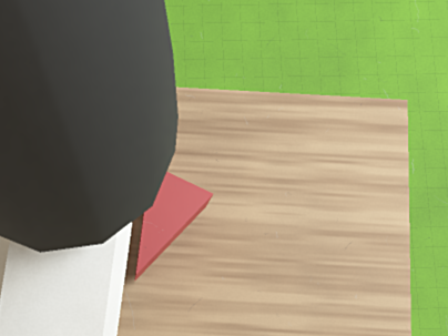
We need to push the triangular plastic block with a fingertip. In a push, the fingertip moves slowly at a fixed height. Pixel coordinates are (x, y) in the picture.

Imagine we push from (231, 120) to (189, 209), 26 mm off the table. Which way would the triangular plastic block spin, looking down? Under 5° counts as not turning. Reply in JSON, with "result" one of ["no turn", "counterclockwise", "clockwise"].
{"result": "clockwise"}
